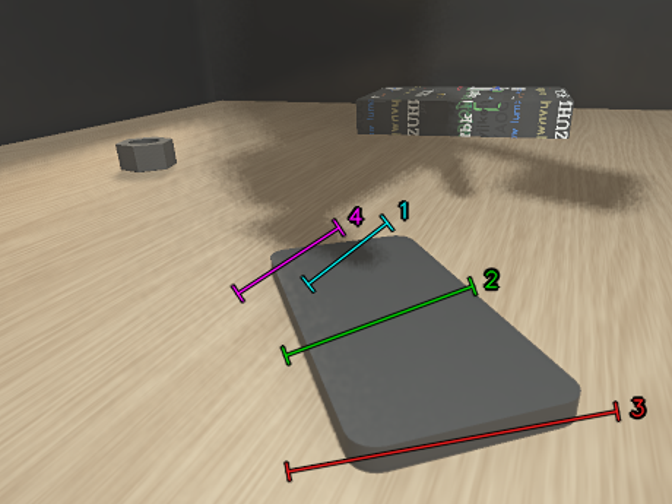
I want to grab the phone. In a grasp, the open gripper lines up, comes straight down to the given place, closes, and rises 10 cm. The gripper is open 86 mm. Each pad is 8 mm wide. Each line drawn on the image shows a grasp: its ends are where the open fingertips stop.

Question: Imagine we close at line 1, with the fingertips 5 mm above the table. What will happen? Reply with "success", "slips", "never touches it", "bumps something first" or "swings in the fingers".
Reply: bumps something first
